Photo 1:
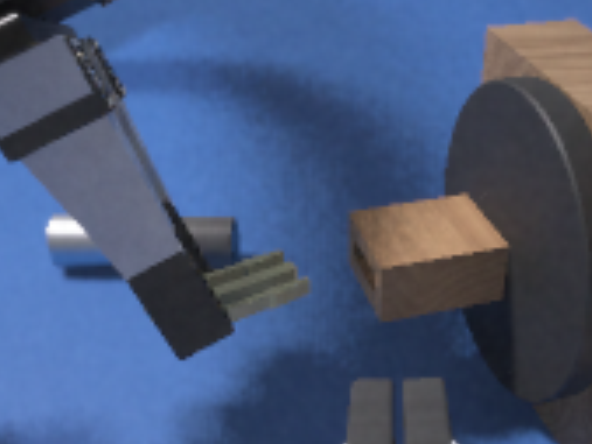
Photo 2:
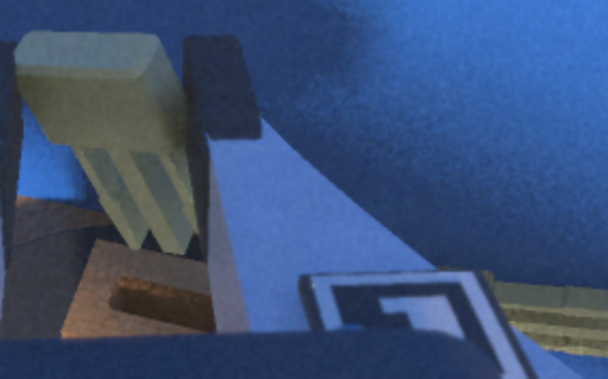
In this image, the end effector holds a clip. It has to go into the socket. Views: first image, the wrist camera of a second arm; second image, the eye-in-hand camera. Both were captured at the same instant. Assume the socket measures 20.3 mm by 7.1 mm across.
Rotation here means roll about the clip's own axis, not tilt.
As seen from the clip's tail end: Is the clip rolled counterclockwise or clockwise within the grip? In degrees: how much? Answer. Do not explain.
clockwise, 26°
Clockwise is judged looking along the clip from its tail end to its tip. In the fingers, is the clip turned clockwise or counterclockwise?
clockwise
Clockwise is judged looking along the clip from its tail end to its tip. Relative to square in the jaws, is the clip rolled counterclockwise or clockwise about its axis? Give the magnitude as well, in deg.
clockwise, 26°
